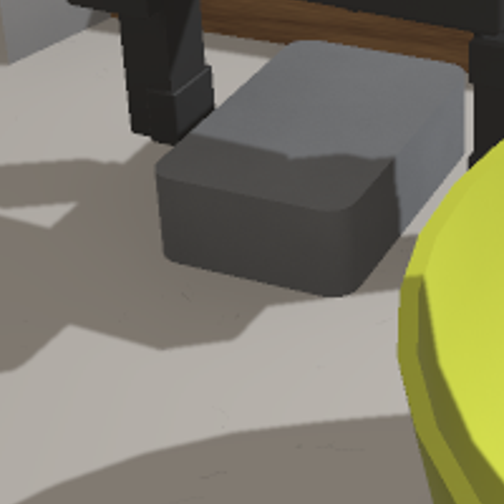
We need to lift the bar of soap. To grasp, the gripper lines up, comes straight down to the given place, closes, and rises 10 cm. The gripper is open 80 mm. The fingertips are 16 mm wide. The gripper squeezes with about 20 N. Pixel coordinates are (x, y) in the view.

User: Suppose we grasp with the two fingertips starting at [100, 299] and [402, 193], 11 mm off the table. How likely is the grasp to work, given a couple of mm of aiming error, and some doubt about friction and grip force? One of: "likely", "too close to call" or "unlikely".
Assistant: unlikely
